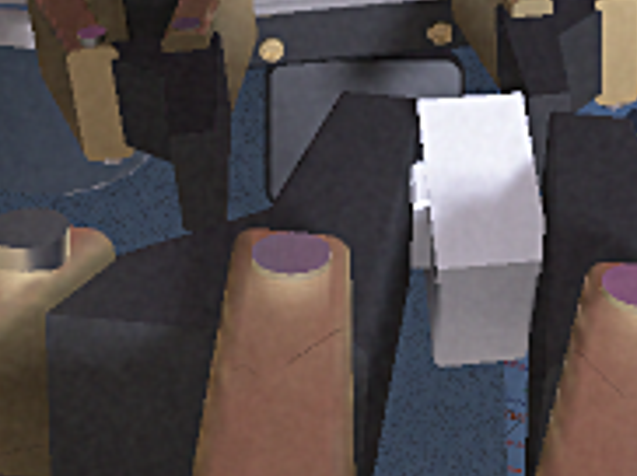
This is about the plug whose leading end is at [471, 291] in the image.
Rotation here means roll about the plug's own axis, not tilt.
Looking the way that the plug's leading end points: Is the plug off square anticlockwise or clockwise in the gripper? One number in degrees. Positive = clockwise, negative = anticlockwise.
-12
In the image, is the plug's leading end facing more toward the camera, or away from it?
away
